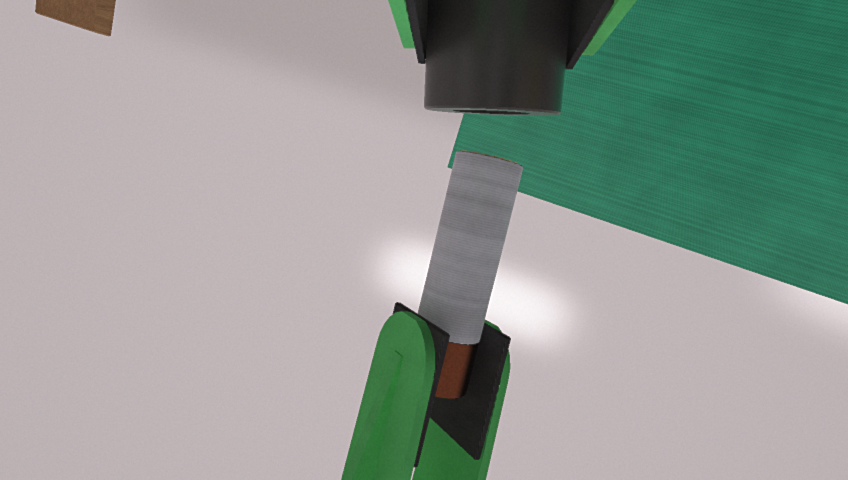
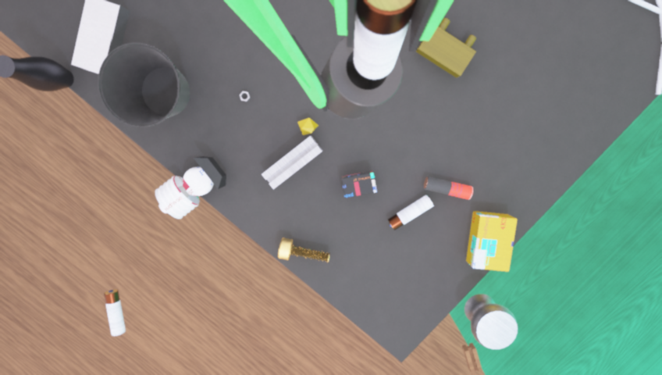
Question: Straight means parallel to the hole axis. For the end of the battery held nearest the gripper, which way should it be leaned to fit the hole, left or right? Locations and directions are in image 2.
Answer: right
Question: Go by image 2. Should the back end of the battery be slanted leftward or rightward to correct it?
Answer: It should be slanted rightward.
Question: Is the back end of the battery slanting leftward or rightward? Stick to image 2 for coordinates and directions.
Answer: It slants leftward.
